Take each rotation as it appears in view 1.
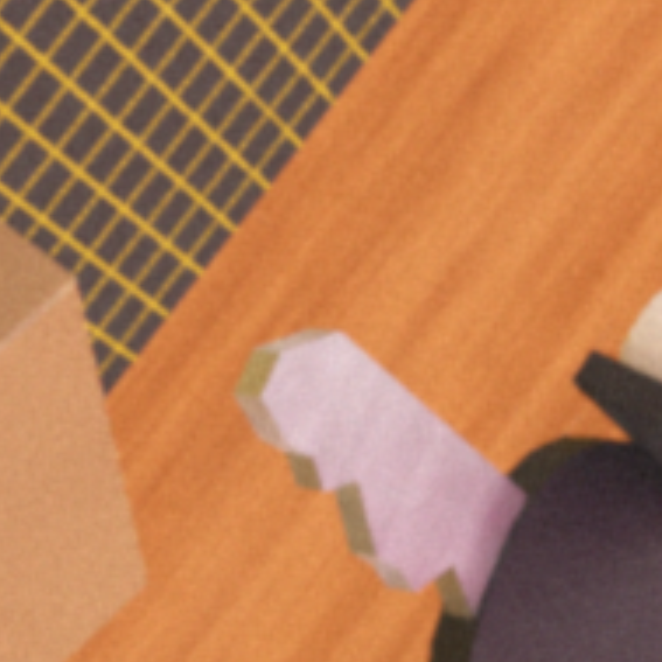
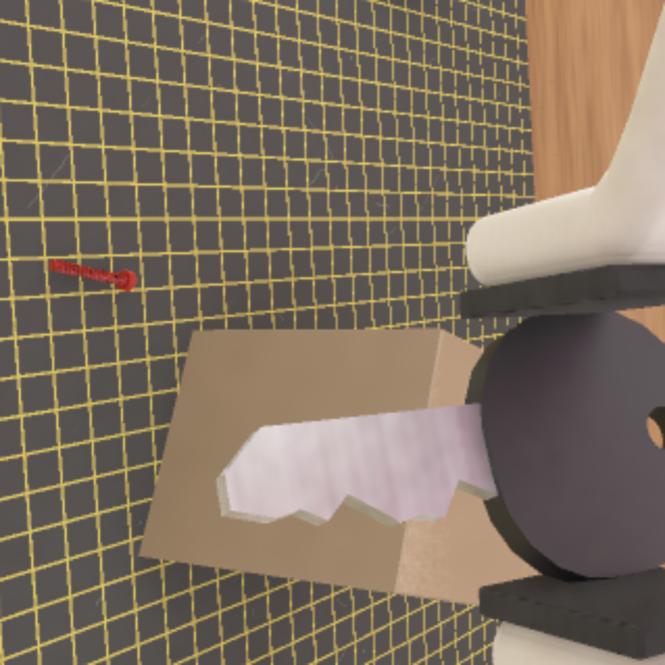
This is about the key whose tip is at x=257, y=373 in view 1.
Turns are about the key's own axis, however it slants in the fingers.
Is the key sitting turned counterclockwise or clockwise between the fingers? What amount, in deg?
Counterclockwise, 16°
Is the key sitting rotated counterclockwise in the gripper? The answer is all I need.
Yes
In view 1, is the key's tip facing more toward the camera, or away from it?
Toward
